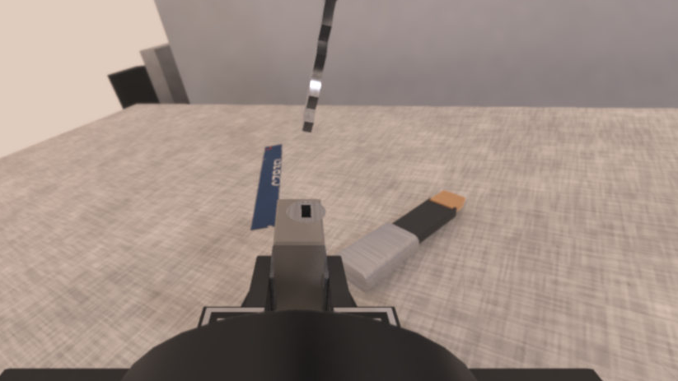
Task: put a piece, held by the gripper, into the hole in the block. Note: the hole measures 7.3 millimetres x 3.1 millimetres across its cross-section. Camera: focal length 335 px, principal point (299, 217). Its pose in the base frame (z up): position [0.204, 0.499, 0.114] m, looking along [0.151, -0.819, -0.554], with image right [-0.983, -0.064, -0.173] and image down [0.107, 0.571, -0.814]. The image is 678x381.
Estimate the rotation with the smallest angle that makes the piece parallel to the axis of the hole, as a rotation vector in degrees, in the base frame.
[-14, 9, -3]
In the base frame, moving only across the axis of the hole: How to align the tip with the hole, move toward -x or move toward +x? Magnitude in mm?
-x, 0.4 mm
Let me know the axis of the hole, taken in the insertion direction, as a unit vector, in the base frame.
[0.17, -0.01, -0.98]
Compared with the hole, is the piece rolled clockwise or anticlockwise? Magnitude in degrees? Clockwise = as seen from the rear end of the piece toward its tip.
anticlockwise, 2°
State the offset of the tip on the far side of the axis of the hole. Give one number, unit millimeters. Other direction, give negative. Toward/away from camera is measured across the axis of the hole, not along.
4.1
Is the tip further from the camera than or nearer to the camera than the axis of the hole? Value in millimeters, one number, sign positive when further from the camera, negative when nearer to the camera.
4.1
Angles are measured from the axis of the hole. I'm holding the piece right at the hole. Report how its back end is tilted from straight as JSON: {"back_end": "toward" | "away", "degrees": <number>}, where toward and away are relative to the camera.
{"back_end": "away", "degrees": 14}
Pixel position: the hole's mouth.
(306, 211)
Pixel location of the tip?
(306, 131)
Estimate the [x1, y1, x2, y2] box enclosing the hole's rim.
[301, 205, 311, 217]
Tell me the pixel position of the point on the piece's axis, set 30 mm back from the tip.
(327, 14)
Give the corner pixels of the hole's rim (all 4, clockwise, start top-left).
(301, 205), (310, 205), (311, 217), (301, 217)
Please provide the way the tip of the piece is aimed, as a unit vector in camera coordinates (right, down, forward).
[-0.17, 0.91, 0.37]
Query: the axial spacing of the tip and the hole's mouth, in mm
25.5 mm
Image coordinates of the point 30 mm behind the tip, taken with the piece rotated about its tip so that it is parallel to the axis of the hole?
(307, 11)
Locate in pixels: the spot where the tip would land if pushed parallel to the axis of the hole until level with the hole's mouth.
(305, 204)
